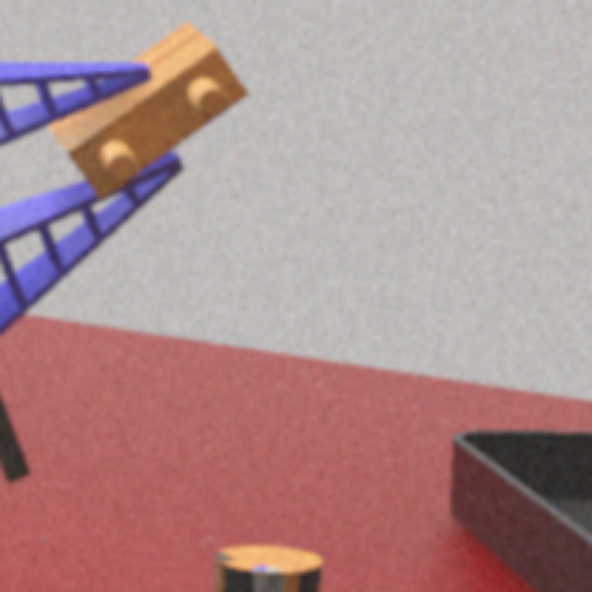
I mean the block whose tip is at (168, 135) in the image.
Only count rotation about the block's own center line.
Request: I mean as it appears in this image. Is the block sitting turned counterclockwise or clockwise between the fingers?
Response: Counterclockwise
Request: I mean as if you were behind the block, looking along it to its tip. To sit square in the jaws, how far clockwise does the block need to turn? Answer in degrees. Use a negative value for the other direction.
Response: -15.3
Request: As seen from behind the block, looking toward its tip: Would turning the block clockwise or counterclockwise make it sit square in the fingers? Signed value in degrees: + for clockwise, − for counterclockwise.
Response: -15.3
